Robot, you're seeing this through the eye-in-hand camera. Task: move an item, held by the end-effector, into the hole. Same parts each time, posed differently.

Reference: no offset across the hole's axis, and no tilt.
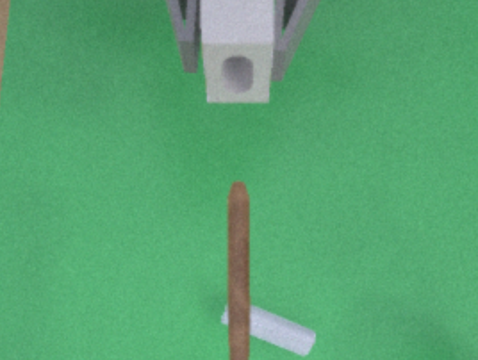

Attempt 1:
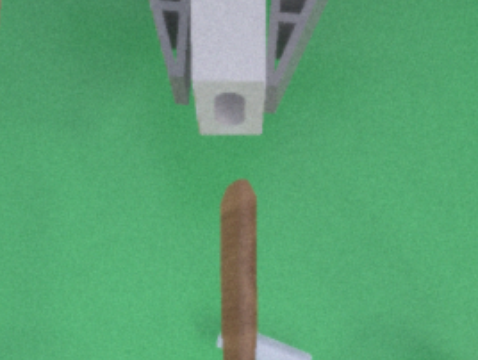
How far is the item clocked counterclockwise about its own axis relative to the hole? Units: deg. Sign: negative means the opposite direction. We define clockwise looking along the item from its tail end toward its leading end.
-32
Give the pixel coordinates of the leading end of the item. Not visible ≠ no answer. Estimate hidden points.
x=237, y=184
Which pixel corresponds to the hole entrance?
x=229, y=110

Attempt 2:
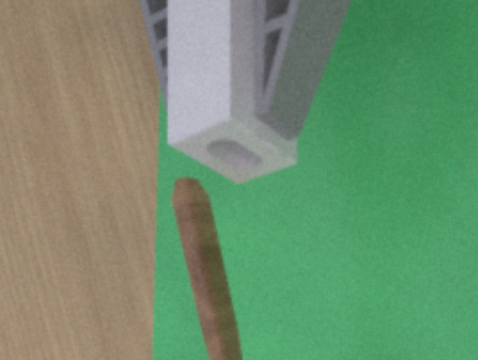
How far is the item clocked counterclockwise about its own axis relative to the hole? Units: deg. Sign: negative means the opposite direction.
-11
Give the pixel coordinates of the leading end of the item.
x=187, y=180
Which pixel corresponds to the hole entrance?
x=234, y=155

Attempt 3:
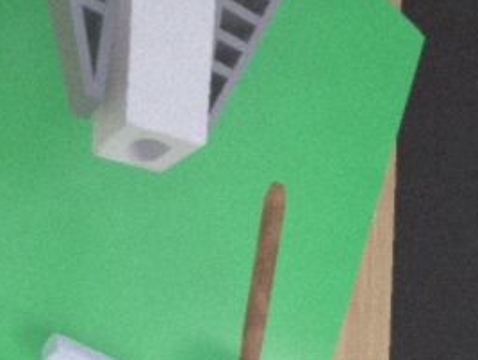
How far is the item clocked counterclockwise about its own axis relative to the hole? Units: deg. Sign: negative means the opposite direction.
30
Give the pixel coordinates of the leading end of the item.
x=276, y=188
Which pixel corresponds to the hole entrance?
x=146, y=150

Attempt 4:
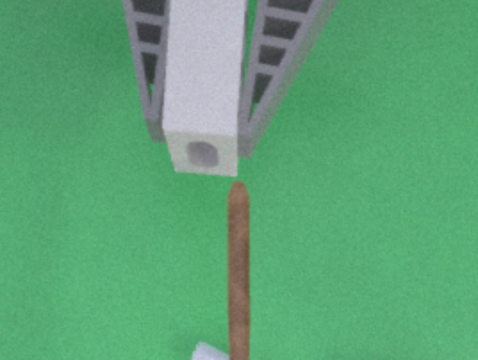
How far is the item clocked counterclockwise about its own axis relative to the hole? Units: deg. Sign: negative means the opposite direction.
0
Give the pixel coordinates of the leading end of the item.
x=238, y=187
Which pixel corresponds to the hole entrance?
x=202, y=155

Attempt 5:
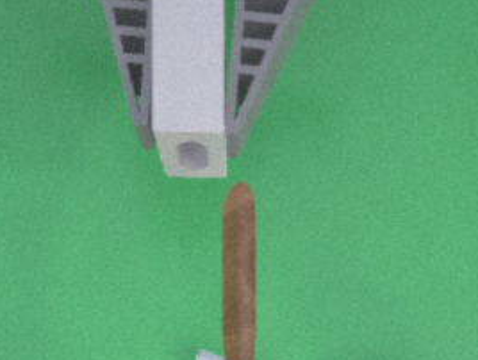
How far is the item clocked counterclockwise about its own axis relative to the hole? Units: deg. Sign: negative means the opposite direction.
-27
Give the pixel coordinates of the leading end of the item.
x=238, y=187
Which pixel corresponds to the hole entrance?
x=192, y=156

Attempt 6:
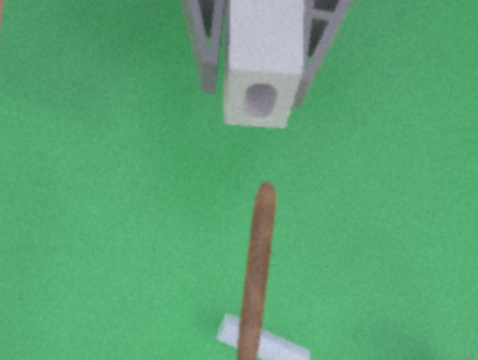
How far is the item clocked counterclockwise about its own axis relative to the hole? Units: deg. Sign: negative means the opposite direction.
3
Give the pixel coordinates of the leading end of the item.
x=266, y=188
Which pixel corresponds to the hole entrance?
x=259, y=101

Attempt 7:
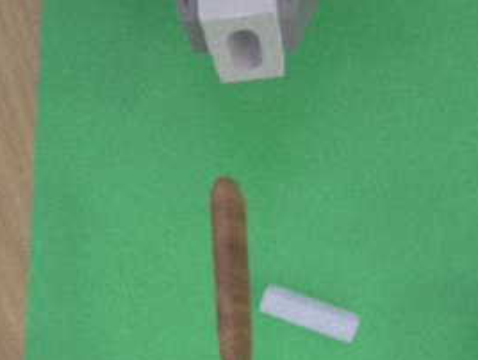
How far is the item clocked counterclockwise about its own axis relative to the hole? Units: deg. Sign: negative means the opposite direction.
19
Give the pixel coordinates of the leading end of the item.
x=226, y=180
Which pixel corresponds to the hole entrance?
x=245, y=51
